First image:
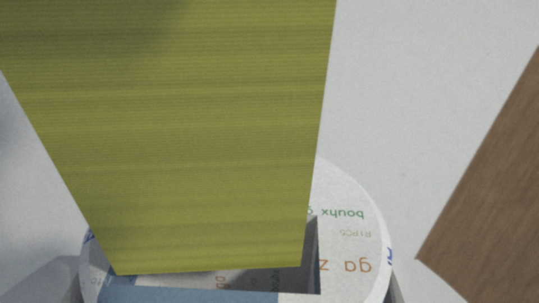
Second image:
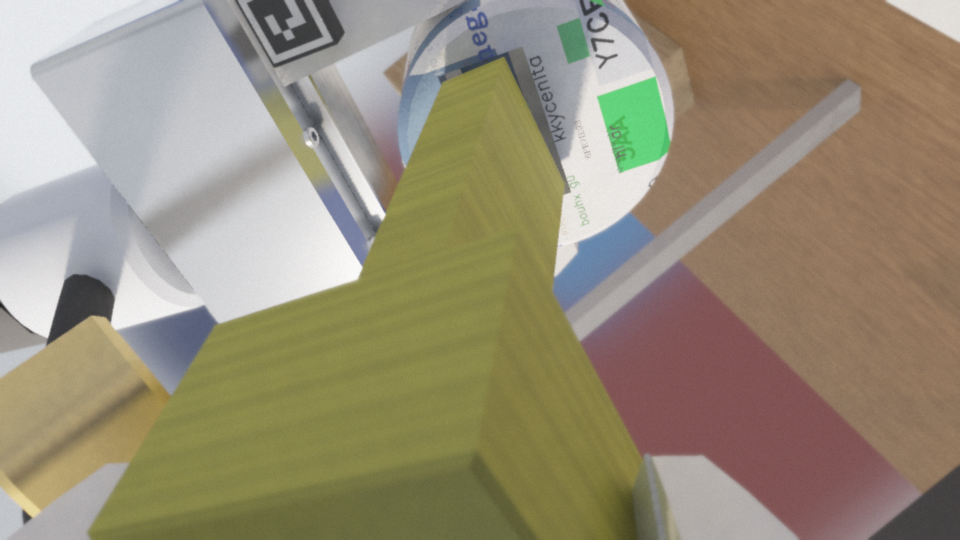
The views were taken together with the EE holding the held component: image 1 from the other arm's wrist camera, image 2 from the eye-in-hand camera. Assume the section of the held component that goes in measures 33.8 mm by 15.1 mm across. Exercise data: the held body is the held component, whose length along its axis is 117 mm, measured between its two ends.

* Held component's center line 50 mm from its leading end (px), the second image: (472, 266)
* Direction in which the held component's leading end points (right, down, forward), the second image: [0.14, -0.61, 0.78]

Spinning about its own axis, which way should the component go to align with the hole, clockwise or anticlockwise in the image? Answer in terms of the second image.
It should go clockwise.

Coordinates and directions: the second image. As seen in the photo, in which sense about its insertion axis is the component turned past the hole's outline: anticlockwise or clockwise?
anticlockwise
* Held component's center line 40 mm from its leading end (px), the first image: (182, 74)
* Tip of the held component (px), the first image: (210, 234)
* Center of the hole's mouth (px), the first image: (223, 246)

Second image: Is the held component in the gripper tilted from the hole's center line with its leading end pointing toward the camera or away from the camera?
Toward

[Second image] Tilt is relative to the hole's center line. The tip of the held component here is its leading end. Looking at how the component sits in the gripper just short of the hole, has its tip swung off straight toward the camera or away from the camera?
Its tip has swung 2° toward the camera.
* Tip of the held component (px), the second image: (505, 134)
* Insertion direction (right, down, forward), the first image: [-0.03, 0.78, 0.63]
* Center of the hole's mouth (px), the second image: (507, 137)
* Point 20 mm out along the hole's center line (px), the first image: (217, 171)

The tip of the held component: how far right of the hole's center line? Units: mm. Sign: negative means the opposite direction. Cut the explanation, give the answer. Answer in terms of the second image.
0

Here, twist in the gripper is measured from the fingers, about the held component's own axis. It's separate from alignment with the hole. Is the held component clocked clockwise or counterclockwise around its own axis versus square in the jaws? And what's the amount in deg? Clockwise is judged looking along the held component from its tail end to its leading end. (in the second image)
Counterclockwise, 27°
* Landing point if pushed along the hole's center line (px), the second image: (504, 128)
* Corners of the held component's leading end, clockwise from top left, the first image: (129, 206), (293, 199), (300, 266), (116, 275)
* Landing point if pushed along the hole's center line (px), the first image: (212, 245)

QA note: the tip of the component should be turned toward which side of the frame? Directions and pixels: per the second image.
Left
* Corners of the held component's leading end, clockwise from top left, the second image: (442, 82), (504, 56), (564, 184), (507, 203)
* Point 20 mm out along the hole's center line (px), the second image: (512, 177)

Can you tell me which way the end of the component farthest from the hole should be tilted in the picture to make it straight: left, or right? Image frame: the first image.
Right

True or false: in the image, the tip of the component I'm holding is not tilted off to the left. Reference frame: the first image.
True
